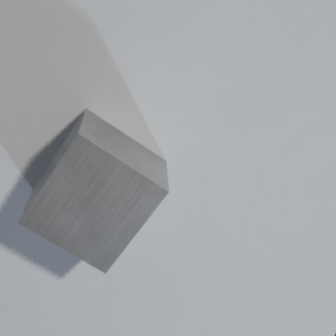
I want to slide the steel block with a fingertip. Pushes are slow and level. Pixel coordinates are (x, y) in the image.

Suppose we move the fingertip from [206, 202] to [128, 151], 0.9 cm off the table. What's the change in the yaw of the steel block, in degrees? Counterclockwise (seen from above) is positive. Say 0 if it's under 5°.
40
